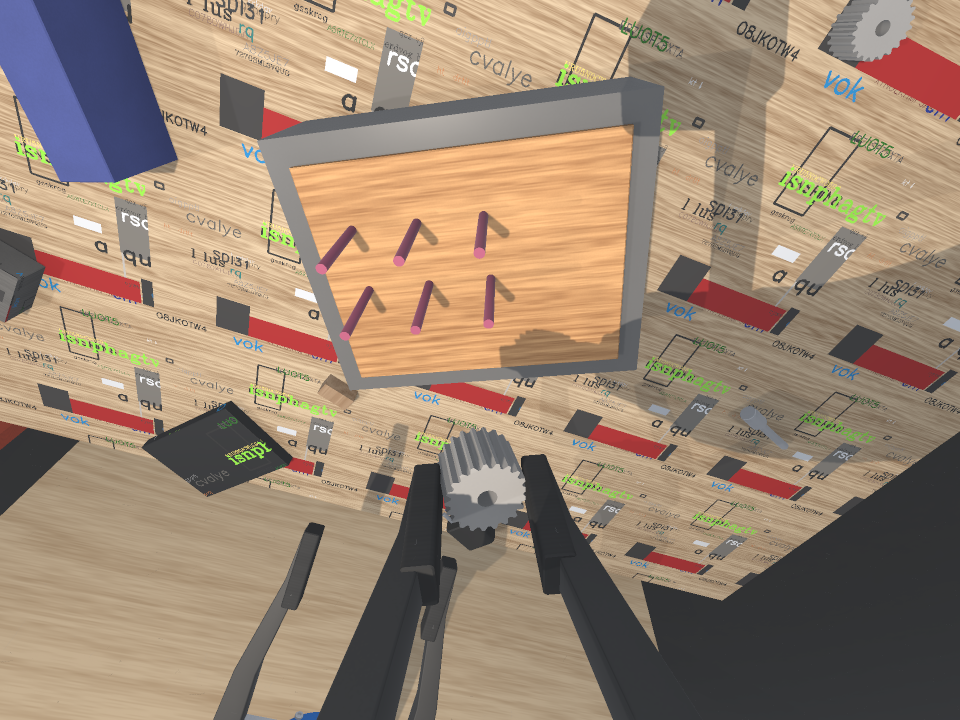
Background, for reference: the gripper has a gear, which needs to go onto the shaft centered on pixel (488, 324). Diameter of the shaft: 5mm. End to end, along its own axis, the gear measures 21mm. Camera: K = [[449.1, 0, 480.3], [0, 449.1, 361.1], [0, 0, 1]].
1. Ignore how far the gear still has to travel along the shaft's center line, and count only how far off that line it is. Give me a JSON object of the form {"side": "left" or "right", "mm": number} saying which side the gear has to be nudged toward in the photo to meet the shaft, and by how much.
{"side": "right", "mm": 2.2}
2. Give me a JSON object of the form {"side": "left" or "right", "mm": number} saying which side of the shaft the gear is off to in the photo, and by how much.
{"side": "left", "mm": 2.2}
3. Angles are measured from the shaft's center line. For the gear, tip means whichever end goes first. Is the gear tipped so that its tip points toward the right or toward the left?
Its tip points toward the left.
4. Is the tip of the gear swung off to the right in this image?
No.
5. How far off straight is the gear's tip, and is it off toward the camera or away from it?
11°, away from the camera
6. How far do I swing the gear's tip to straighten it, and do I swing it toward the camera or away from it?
11°, toward the camera
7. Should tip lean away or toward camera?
toward
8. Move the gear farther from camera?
No
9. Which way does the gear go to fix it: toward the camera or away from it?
Toward the camera, 13.8 mm.
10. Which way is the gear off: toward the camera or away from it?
Away from the camera, 13.8 mm.
